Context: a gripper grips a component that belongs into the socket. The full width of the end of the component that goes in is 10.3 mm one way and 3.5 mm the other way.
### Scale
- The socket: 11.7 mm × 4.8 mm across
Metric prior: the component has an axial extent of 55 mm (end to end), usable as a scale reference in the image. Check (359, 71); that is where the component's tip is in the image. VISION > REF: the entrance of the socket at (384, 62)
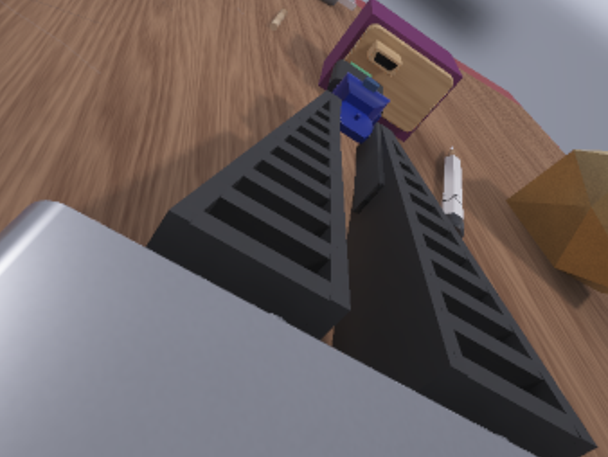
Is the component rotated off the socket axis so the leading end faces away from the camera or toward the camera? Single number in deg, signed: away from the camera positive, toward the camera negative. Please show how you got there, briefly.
If it were straight, the component would be seen about 21° from end-on
It's seen about 20° from end-on
Its rear end leans 21 - 20 = 1° toward the camera, so its leading end points away from the camera
Final answer: +1

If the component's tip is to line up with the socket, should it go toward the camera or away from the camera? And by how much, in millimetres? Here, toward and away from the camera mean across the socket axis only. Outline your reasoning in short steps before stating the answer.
Leading end at (359, 71), socket at (384, 62)
Gap along the axis ≈ 29.0 mm
Pushed straight in, it lands at (360, 49)
Its miss has a component of 14.4 px toward the camera
Scale that way ≈ 2.06 px/mm
Offset = 14.4 / 2.06 = 7.0 mm
Final answer: away, 7.0 mm
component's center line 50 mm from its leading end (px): (351, 125)
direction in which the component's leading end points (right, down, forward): [0.14, -0.41, 0.90]
